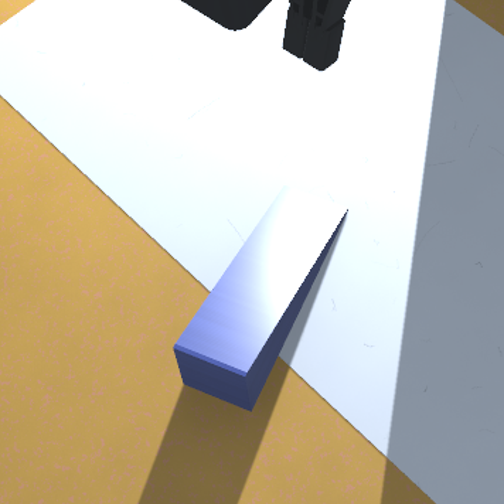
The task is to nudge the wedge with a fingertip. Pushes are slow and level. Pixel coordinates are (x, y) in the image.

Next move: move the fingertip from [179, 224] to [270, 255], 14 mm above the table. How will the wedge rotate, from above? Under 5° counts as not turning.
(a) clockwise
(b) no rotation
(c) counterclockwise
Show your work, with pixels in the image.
In the image, it goes mostly right.
The center of mass is at [252, 310].
The push's line passes above the center of mass.
Pushing right, above the center of mass, turns it clockwise.
Answer: a
